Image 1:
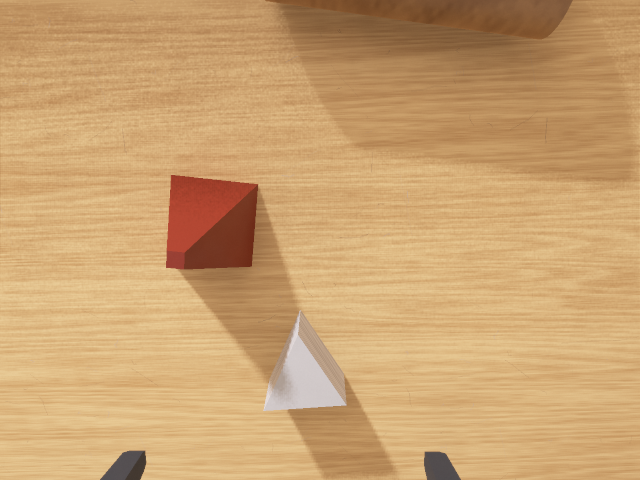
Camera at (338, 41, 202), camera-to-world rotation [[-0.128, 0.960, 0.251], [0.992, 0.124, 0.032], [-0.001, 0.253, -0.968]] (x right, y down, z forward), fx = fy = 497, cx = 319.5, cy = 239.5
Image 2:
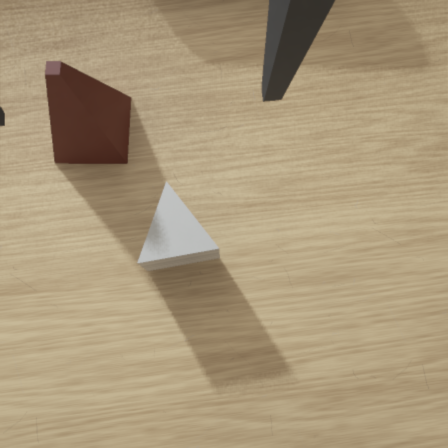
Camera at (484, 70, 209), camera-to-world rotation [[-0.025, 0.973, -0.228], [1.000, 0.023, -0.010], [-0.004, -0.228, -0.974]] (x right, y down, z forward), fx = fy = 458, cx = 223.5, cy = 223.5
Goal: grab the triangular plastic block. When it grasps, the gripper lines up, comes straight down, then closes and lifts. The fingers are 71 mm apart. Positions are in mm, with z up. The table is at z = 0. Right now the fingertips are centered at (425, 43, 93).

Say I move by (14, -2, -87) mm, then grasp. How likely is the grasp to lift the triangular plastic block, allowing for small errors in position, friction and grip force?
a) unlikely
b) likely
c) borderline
c
